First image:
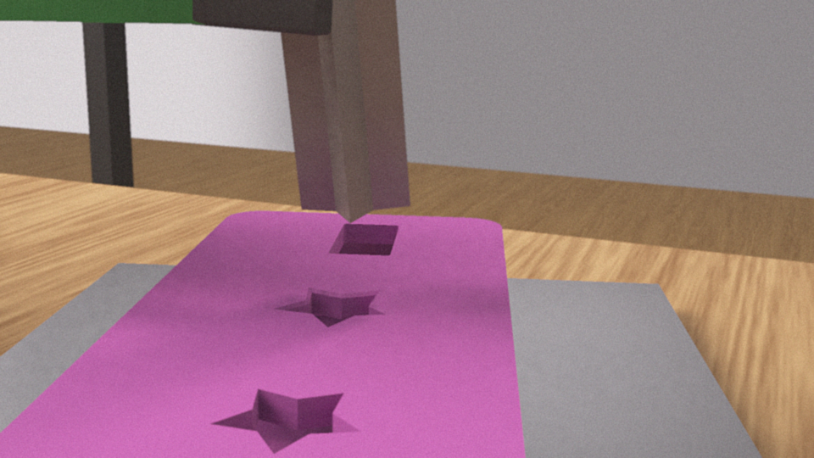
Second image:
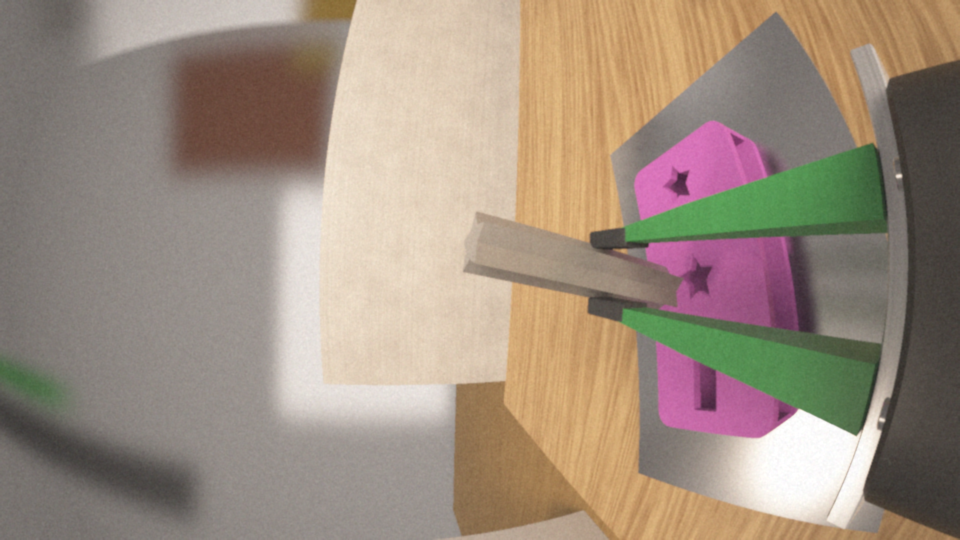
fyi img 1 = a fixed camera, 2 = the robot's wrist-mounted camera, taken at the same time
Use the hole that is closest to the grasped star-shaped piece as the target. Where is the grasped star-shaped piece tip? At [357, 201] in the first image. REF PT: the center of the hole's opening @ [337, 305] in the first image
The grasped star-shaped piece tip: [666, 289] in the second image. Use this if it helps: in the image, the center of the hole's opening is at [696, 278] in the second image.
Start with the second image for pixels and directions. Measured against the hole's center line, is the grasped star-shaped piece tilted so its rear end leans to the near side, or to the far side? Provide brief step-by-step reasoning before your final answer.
If it were straight, the grasped star-shaped piece would be seen about 43° from end-on
It's seen about 41° from end-on
Its rear end leans 43 - 41 = 2° to the near side, so its tip points to the far side
Answer: Near side
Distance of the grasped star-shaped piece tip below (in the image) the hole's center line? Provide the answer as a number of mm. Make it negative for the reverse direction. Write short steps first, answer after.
Tip at [666, 289], hole at [696, 278]
Gap along the axis ≈ 20.8 mm
Pushed straight in, it lands at [692, 289]
Its miss has a component of 11.3 px toward the bottom of the picture
Scale that way ≈ 1.94 px/mm
Offset = 11.3 / 1.94 = 5.8 mm
Answer: +5.8
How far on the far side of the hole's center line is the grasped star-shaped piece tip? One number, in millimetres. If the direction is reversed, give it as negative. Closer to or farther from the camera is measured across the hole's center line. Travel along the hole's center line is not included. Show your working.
The second image: tip at [666, 289], hole at [696, 278]
The first image: tip at [357, 201], hole at [337, 305]
Let g be the gap along the axis, d the offset away from the second image's camera, and s the offset downward in the second image
s ≈ 5.8 mm
In the second image it looks 14.6 mm out along the axis: 0.62 g + 0.78 d - 0.02 s = 14.6
In the first image it looks 21.2 mm out along the axis: 0.95 g - 0.11 d + 0.31 s = 21.2
Solving: g = 20.7 mm, d = 2.4 mm
Answer: +2.4
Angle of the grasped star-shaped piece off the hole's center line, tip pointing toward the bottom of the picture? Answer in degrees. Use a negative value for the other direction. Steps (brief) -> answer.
Tip at [666, 289]
50 mm back along its center line: [587, 269]
If it were straight, that would be at [582, 289]
The difference has a component of 20.4 px toward the top of the picture
At about 2.48 px/mm, that's 20.4 / 2.48 = 8.2 mm
Its rear end leans asin(8.2 / 50) = 9° that way, so its tip points toward the bottom of the picture
Answer: +9
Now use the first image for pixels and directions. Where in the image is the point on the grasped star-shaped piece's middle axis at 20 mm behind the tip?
[349, 107]
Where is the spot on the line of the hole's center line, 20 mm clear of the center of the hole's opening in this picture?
[337, 210]
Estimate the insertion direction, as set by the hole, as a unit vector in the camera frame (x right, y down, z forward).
[-0.02, 0.97, 0.25]
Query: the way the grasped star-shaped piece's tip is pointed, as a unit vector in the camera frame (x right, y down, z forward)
[0.07, 0.92, 0.39]
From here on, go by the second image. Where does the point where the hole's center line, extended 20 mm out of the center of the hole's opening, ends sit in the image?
[671, 277]
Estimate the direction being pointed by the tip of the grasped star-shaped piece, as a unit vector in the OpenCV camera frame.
[0.93, 0.20, 0.30]
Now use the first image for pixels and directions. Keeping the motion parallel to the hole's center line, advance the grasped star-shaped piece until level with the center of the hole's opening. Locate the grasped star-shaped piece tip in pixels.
[357, 297]
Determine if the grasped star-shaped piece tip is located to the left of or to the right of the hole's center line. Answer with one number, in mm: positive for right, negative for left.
+4.1
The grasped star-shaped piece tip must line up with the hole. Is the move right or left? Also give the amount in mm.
4.1 mm left
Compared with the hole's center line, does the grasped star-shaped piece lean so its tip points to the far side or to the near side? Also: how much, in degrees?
8 degrees to the far side
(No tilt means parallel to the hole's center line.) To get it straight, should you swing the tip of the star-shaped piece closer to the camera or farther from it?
closer
